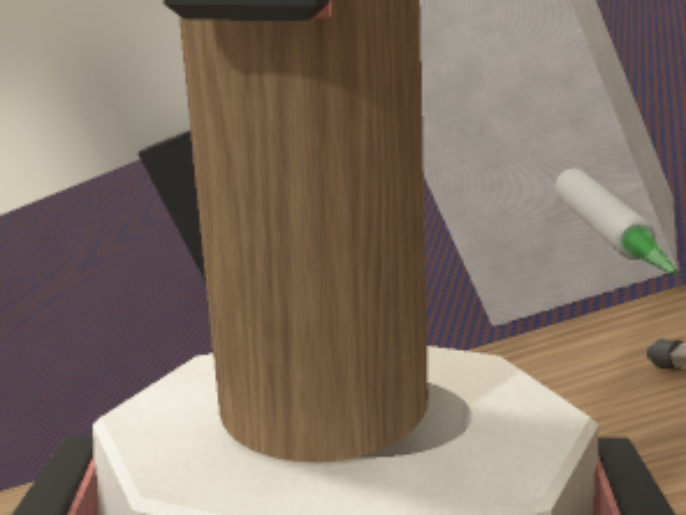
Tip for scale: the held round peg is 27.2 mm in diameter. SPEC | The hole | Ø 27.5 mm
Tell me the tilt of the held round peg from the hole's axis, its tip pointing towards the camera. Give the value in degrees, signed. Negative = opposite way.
-10
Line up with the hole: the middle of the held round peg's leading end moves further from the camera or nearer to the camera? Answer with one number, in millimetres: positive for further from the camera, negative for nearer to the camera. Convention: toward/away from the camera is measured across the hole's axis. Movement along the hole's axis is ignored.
2.4
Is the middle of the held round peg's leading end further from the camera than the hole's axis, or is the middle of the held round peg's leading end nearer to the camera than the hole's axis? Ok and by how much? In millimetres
2.4 mm nearer
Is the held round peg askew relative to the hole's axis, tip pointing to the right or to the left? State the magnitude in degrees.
2 deg right
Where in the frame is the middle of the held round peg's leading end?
(323, 400)
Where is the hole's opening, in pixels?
(368, 412)
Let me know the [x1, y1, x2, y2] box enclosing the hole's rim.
[265, 375, 471, 457]
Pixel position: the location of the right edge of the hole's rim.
(471, 412)
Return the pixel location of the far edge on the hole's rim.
(366, 375)
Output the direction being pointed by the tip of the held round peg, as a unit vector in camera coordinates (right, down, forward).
[0.04, 0.92, 0.39]
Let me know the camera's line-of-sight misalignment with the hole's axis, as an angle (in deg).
67
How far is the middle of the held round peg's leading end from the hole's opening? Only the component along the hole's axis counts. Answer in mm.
2.8 mm
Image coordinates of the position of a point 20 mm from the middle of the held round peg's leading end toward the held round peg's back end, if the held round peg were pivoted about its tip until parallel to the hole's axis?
(322, 252)
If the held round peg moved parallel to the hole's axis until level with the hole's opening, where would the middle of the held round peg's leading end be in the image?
(324, 420)
